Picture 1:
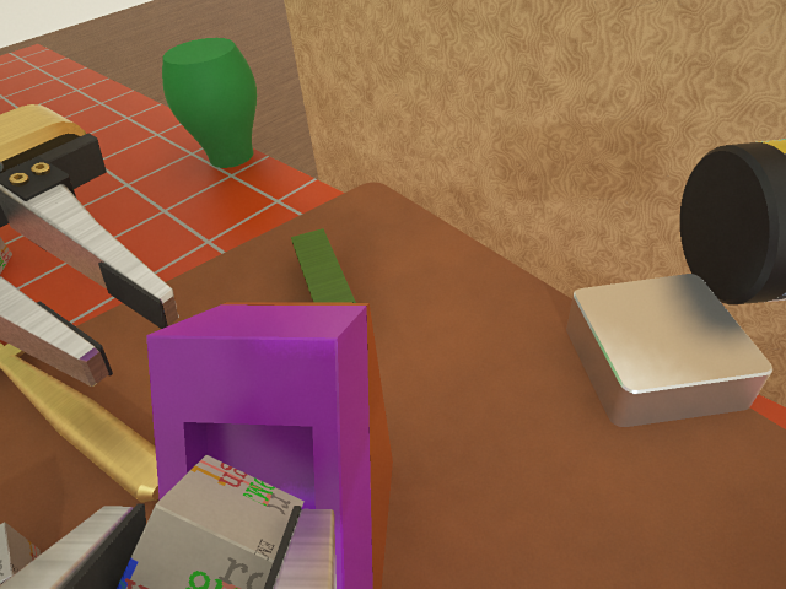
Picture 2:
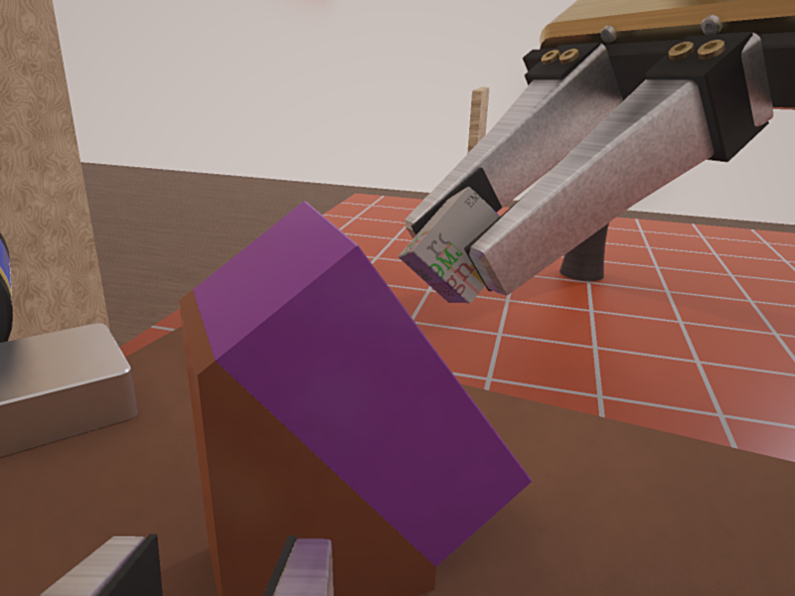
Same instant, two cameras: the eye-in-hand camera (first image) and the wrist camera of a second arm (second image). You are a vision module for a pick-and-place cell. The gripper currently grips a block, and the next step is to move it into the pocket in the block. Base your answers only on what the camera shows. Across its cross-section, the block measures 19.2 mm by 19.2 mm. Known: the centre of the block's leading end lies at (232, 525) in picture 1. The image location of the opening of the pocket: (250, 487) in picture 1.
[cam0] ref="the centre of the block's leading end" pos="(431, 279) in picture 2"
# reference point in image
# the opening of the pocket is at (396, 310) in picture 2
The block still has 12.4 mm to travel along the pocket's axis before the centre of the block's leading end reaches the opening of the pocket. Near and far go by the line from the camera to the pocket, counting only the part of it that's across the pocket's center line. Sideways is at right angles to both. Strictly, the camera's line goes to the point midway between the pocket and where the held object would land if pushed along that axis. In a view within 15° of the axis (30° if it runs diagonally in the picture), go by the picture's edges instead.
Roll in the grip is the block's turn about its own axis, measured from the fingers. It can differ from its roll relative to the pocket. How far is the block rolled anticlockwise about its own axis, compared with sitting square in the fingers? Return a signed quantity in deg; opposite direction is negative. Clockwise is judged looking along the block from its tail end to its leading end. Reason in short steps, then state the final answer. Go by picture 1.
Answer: Across its leading end, its midline runs from (184, 502) to (281, 548)
Square in the fingers, that would run from (179, 525) to (286, 525)
So it's rolled about 26° clockwise
Answer: -26

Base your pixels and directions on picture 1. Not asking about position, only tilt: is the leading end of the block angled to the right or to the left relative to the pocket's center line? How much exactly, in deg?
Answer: left, 1 degree

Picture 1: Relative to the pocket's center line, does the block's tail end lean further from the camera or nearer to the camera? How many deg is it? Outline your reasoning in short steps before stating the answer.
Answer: If it were straight, the block would be seen about 38° from end-on
It's seen about 29° from end-on
Its tail end leans 38 - 29 = 9° nearer to the camera, so its leading end points further from the camera
Answer: nearer, 9 degrees

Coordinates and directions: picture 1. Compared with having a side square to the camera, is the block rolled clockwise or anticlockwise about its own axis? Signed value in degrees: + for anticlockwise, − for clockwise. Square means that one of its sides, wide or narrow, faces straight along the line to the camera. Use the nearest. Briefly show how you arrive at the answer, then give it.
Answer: Across its leading end, its midline runs from (184, 502) to (281, 548)
Square to the camera, that would run from (187, 497) to (278, 554)
So it's rolled about 7° anticlockwise
Answer: 7

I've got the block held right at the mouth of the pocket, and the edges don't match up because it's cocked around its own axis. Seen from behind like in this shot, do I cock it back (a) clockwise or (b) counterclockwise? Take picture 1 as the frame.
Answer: b

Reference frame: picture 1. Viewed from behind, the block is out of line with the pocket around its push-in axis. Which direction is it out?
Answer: Clockwise

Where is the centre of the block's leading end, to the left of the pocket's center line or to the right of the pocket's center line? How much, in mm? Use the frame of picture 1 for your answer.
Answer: right, 1.6 mm

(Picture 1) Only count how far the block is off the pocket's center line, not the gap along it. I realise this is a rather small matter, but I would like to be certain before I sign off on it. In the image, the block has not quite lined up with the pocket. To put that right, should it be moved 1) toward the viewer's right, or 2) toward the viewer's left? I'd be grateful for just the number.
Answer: 2

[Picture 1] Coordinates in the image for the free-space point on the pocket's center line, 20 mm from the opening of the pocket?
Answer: (205, 547)

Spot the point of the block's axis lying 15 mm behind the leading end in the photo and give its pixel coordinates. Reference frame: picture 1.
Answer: (204, 570)

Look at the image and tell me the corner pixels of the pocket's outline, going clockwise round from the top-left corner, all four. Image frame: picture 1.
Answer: (183, 421), (312, 426), (317, 552), (192, 544)

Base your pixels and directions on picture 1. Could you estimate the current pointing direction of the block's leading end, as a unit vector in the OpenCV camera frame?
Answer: [0.02, -0.02, 1.00]

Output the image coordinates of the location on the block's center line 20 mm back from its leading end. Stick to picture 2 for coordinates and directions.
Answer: (480, 222)

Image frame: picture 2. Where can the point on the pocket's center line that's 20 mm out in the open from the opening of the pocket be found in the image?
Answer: (455, 260)

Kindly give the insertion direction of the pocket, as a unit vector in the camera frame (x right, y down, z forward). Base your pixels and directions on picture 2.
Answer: [-0.77, 0.64, -0.09]

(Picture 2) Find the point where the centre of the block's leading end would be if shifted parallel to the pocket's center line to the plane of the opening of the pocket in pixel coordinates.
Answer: (395, 309)

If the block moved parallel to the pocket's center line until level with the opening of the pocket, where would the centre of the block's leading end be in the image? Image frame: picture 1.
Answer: (257, 490)
